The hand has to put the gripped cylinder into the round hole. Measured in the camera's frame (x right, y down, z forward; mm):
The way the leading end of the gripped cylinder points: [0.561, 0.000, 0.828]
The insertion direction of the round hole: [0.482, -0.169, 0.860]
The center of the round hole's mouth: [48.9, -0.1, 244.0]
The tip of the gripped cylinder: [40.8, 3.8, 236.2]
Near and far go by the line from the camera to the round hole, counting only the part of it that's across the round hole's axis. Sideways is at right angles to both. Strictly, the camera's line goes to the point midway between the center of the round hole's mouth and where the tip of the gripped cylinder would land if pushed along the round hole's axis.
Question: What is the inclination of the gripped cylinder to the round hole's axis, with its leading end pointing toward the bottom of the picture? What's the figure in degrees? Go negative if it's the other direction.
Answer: 11
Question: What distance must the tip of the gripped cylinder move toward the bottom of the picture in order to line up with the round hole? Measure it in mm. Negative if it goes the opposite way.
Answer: -0.3
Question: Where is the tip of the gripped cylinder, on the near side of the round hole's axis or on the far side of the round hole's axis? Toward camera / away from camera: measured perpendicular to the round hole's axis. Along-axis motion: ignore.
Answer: far side
